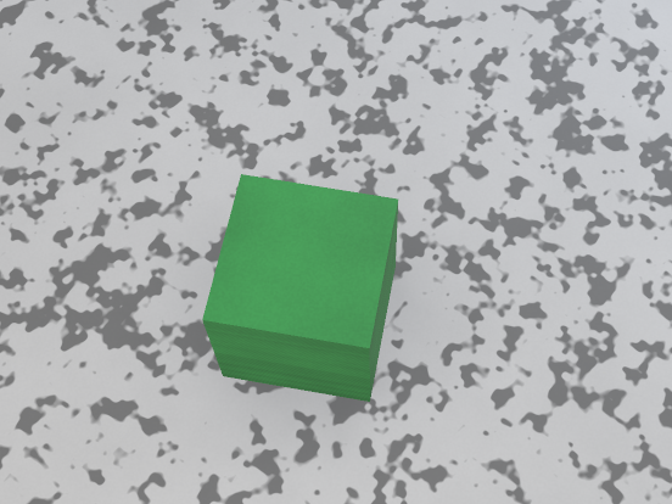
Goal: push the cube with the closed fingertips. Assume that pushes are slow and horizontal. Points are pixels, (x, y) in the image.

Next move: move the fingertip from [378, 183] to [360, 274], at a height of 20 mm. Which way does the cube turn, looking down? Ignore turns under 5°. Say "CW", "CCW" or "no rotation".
CW
